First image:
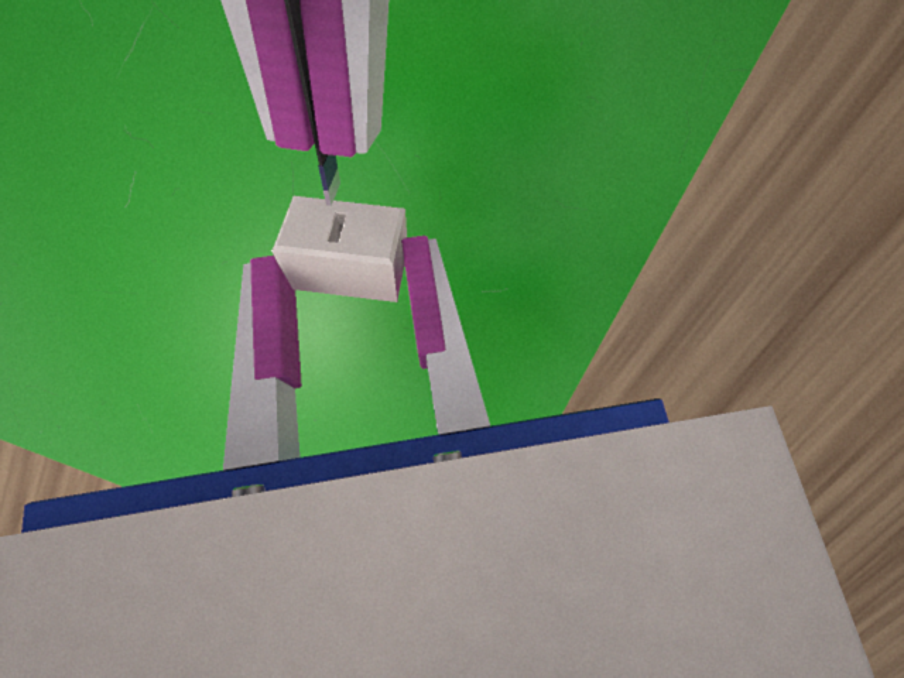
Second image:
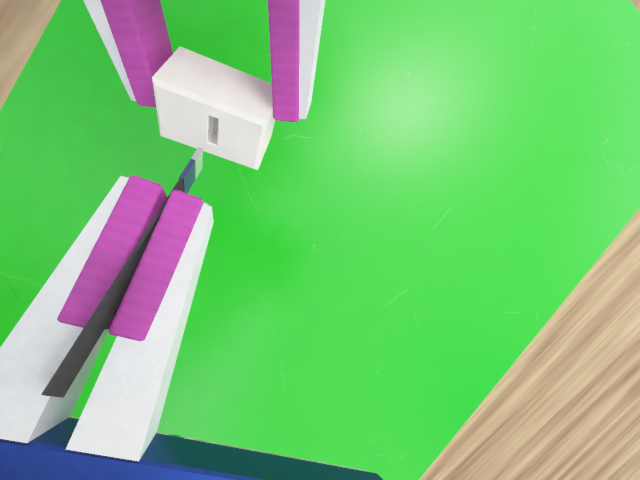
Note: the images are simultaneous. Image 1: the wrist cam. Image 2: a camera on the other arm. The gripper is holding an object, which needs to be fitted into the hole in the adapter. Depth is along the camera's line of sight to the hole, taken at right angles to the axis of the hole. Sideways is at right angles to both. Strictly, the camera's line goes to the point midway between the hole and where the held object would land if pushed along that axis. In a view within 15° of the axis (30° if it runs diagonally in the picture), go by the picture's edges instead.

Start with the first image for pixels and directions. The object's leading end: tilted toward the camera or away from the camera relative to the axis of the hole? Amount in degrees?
1° toward
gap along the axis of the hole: 7.7 mm
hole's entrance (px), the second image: (212, 131)
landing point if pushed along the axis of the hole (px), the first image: (340, 219)
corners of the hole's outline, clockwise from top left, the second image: (208, 115), (218, 119), (216, 145), (207, 142)
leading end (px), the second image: (200, 158)
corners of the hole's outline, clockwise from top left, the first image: (336, 212), (346, 213), (337, 241), (327, 240)
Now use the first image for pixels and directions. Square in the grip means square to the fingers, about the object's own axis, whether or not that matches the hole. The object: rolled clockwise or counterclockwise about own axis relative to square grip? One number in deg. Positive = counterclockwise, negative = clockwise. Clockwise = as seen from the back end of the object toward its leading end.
0
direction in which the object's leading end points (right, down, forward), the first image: [-0.09, 0.49, 0.87]
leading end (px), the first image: (333, 193)
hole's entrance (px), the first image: (337, 226)
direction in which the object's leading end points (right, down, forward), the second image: [0.21, -0.82, 0.54]
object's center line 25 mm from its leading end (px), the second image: (148, 242)
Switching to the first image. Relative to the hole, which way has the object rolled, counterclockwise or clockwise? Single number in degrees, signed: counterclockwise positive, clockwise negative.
-2
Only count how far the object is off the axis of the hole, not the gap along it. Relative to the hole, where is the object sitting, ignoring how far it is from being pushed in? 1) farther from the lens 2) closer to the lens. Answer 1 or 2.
1
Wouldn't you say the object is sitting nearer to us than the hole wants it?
No
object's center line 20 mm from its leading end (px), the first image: (316, 105)
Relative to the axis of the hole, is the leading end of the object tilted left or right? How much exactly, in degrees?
3° left
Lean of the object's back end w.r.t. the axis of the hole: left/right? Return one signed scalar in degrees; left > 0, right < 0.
-3
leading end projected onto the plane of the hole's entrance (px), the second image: (211, 138)
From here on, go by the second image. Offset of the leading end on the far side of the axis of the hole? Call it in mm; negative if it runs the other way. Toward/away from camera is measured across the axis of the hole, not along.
2.2
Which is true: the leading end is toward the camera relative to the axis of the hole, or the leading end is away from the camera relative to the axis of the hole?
away
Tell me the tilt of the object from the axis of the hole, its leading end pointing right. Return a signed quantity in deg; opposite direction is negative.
1
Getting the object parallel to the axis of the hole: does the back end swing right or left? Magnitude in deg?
1° right
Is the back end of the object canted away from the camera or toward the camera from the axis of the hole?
away
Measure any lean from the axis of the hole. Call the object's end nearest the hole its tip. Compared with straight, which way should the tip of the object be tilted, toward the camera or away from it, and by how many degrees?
Away from the camera, 2°
